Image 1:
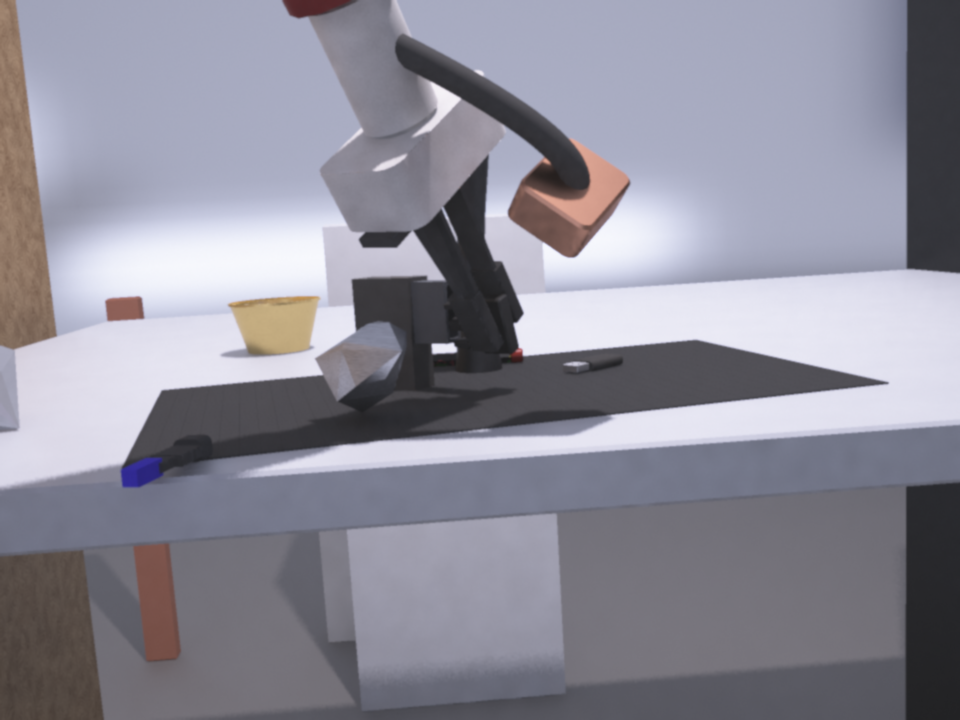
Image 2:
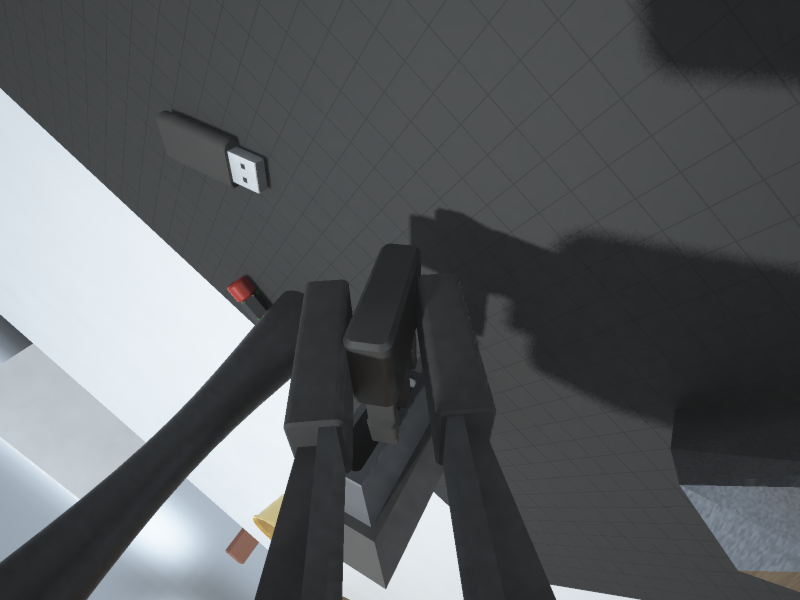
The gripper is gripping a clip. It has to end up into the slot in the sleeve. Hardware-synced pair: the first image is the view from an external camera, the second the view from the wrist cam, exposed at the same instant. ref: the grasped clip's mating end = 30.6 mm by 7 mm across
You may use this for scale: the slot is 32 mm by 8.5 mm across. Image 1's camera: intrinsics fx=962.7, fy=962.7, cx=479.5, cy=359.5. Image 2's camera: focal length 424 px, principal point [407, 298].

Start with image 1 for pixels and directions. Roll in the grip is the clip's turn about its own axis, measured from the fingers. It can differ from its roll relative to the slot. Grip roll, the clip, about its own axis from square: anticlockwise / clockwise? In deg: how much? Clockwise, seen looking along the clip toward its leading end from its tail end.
16° clockwise
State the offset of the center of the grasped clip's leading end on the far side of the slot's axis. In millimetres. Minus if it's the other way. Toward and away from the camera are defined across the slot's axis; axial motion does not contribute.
-1
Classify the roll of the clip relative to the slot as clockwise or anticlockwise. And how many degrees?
17° anticlockwise
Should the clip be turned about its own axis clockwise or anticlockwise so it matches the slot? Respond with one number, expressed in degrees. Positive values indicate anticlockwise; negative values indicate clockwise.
-17
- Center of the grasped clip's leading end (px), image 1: [452, 323]
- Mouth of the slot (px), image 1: [452, 311]
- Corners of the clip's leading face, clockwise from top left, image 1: [443, 304], [450, 300], [461, 342], [454, 347]
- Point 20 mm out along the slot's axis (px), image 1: [479, 311]
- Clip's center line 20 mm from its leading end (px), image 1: [479, 324]
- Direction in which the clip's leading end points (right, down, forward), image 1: [-0.81, -0.03, 0.59]
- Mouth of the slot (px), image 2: [377, 416]
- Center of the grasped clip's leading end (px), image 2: [396, 398]
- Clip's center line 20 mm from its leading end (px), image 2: [391, 351]
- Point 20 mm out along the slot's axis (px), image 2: [371, 370]
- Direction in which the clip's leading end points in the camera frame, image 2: [0.04, 0.74, 0.67]
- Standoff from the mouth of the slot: 1 mm
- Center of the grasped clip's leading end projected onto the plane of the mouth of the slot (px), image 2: [396, 399]
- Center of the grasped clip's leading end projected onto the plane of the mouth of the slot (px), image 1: [451, 323]
